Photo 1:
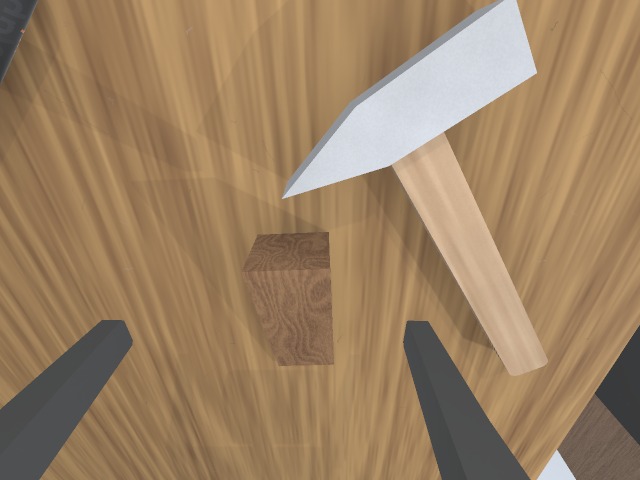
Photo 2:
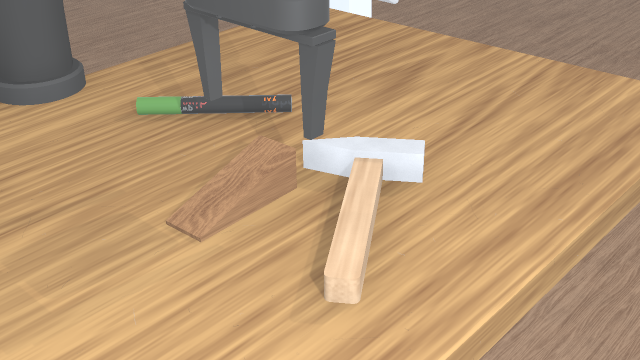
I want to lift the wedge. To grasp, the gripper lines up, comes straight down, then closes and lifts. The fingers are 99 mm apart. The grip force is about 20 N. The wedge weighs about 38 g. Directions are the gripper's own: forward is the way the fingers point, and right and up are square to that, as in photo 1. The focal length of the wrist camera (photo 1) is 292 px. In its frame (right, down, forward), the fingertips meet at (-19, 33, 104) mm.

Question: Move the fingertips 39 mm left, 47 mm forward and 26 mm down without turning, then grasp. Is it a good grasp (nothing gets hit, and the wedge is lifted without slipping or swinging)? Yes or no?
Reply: No
